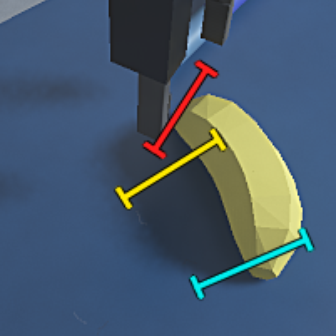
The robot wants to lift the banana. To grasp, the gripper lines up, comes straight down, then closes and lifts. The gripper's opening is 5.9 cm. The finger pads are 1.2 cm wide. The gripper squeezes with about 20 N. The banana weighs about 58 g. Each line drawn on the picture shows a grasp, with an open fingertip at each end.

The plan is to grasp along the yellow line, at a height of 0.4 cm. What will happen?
A finger hits the banana on the way in.
